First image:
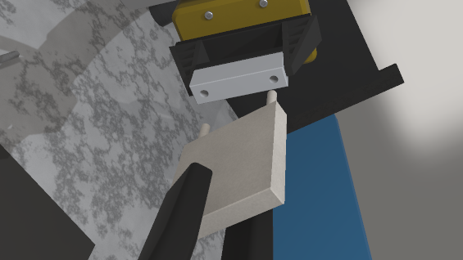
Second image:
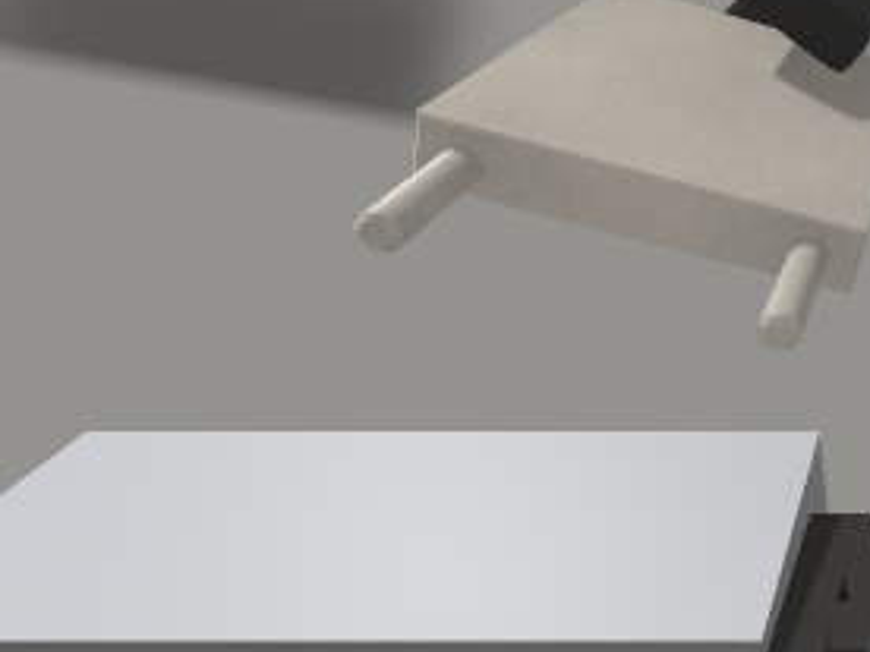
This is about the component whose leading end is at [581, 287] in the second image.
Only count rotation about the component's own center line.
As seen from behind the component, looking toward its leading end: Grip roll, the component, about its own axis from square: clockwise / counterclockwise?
clockwise
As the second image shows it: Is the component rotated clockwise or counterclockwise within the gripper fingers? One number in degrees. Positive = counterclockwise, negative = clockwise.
23
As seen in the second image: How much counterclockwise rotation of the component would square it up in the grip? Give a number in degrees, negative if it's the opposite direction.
-23
